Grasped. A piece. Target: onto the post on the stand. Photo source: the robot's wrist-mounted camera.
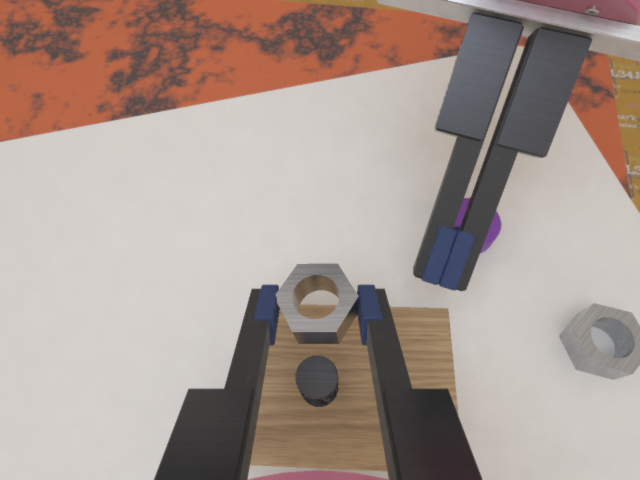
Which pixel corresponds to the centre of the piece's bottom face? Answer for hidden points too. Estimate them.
(320, 310)
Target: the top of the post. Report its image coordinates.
(316, 376)
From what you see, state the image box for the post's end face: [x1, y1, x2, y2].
[296, 356, 336, 397]
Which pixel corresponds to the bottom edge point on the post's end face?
(316, 397)
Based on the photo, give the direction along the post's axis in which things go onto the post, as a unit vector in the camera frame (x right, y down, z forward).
[0.04, 0.44, 0.90]
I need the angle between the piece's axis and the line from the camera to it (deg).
22
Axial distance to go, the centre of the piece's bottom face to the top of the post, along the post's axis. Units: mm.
Hard to tell when looking along the axis: probably 0 to 14 mm. A side view would help.
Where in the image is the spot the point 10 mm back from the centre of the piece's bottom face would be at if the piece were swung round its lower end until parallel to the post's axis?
(319, 303)
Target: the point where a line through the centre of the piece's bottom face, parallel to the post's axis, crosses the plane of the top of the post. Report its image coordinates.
(320, 314)
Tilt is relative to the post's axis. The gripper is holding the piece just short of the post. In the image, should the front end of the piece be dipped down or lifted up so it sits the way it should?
up
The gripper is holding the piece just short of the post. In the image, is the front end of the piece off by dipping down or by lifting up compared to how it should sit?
down
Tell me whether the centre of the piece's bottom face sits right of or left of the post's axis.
Right
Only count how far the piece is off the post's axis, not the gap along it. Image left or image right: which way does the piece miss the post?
Image right
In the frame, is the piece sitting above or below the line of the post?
Above
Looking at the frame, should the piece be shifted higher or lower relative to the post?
Lower
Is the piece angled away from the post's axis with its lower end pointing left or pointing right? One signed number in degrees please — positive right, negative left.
5
